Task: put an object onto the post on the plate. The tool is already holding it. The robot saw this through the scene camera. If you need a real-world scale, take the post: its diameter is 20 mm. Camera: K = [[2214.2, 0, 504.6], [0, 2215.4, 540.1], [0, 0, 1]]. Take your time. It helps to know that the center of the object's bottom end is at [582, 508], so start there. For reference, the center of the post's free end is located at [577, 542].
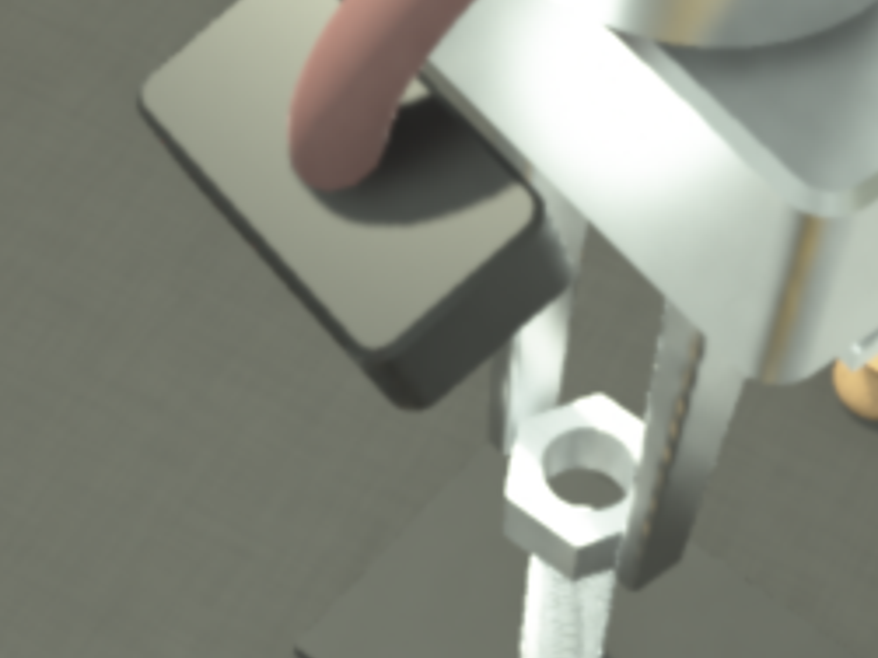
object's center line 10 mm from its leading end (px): [586, 485]
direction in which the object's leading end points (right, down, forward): [-0.04, 0.48, 0.88]
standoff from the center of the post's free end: 18.0 mm
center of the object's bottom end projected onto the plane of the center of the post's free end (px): [576, 548]

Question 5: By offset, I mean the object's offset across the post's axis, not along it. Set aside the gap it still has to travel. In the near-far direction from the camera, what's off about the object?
It's too near the camera.

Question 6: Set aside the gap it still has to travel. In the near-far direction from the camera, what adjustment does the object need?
Move it farther from the camera.
